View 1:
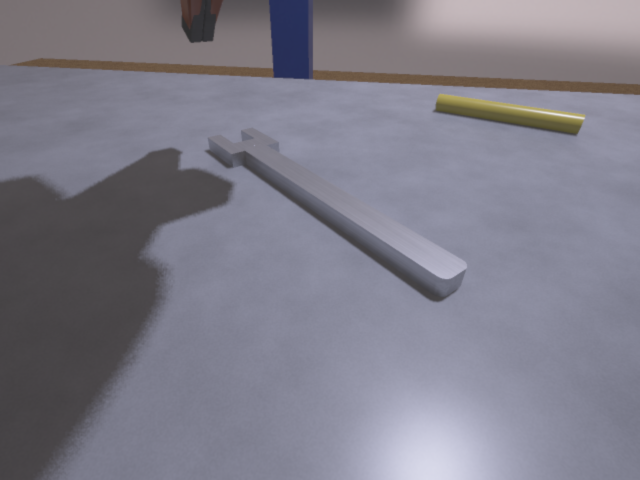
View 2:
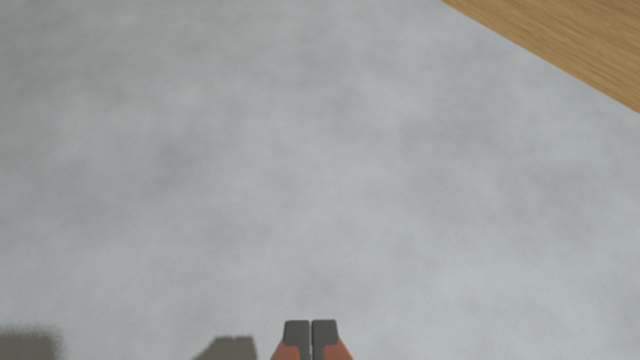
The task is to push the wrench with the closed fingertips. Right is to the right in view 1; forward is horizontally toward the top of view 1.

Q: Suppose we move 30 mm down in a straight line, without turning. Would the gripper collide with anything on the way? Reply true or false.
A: false
